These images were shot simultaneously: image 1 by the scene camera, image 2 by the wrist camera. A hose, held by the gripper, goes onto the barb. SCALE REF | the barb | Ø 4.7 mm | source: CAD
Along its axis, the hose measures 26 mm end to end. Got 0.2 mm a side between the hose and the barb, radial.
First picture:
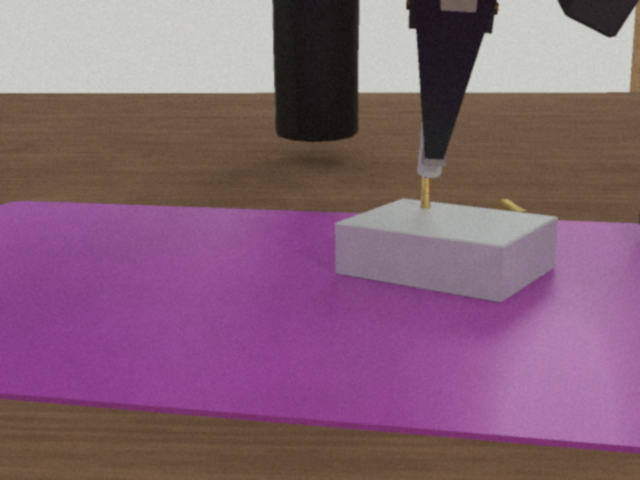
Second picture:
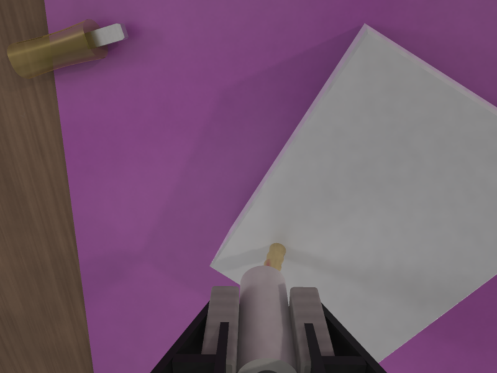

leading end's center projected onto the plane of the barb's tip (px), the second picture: [264, 278]
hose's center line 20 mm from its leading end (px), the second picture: [265, 353]
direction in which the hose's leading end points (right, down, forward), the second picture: [0.01, -0.39, 0.92]
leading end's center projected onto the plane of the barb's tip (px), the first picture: [429, 177]
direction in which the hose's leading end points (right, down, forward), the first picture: [-0.03, 0.88, 0.48]

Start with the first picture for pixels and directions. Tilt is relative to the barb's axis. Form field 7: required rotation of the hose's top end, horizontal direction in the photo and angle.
Left, 4°

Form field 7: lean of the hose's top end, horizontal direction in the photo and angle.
Right, 4°
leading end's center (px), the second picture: [262, 283]
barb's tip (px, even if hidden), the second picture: [267, 283]

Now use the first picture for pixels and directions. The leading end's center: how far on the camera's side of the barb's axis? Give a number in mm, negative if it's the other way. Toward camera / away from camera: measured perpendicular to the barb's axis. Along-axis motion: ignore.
-0.7

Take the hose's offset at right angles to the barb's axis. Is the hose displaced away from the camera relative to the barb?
Yes
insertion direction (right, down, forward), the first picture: [0.01, 0.97, 0.25]
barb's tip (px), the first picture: [426, 177]

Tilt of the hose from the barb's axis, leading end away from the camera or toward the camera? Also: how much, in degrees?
away, 14°

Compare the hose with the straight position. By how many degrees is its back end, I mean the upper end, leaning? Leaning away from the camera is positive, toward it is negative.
-14°
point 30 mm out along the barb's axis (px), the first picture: [427, 108]
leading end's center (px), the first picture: [429, 173]

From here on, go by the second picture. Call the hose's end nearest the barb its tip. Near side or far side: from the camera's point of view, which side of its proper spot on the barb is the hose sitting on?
Near side

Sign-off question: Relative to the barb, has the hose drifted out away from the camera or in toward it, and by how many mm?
In toward the camera, 1.2 mm

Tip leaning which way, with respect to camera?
Away from the camera.
